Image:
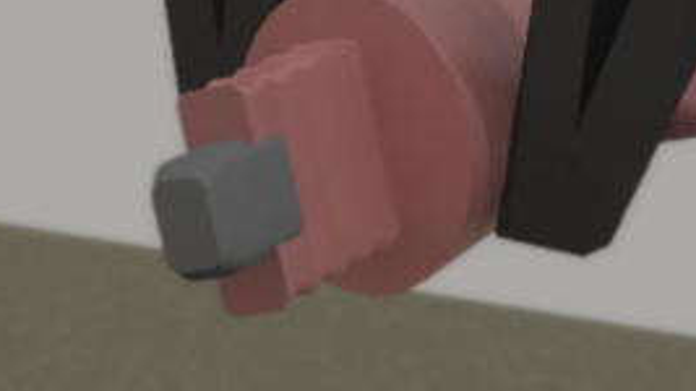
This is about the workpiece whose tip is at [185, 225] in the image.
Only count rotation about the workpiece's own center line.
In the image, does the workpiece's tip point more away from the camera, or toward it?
Toward

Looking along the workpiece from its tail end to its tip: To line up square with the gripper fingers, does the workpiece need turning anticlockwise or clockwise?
Anticlockwise

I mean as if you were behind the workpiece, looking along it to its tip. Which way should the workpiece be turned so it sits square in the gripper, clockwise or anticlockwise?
Anticlockwise
